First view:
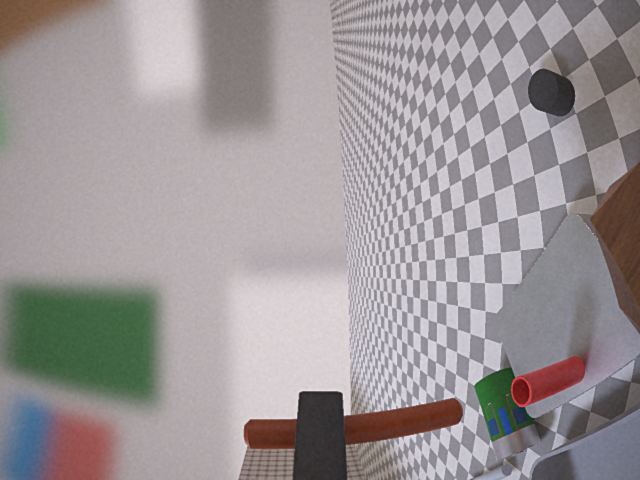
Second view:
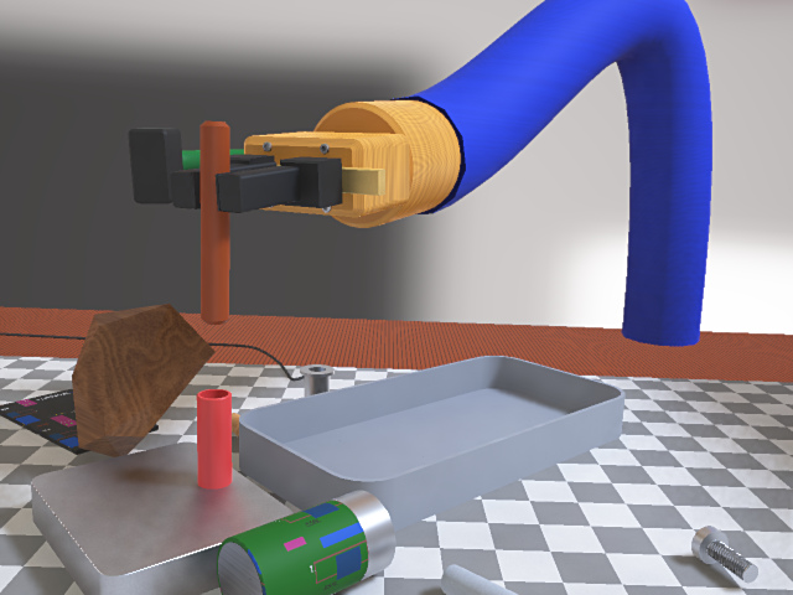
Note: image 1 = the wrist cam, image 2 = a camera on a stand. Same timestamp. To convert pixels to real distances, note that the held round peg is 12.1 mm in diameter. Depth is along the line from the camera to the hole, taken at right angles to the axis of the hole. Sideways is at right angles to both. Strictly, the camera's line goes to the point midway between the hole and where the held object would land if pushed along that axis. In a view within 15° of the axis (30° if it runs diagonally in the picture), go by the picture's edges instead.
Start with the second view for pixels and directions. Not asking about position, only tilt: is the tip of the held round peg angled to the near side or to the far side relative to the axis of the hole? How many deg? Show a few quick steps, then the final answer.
If it were straight, the held round peg would be seen about 77° from end-on
It's seen about 77° from end-on
Its back end leans 77 - 77 = 0°
=> 0°

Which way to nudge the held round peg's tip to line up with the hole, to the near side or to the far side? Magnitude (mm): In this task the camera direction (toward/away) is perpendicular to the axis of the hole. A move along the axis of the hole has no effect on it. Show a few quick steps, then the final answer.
The second view: tip at [215, 322], hole at [214, 393]
The first view: tip at [458, 410], hole at [520, 391]
Let g be the gap along the axis, d the offset away from the second view's camera, and s the offset to the right in the second view
s ≈ 0.6 mm
In the second view it looks 30.7 mm out along the axis: 0.95 g + 0.31 d = 30.7
In the first view it looks 27.1 mm out along the axis: 0.77 g - 0.61 d + 0.19 s = 27.1
Solving: g = 33.1 mm, d = -2.4 mm
=> far side, 2.4 mm
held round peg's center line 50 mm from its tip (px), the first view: [339, 430]
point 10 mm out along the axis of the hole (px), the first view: [504, 397]
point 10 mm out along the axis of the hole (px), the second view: [214, 372]
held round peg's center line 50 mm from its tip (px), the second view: [215, 207]
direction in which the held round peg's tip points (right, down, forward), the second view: [-0.04, 0.98, 0.18]
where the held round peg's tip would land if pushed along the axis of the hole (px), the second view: [215, 395]
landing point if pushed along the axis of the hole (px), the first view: [517, 392]
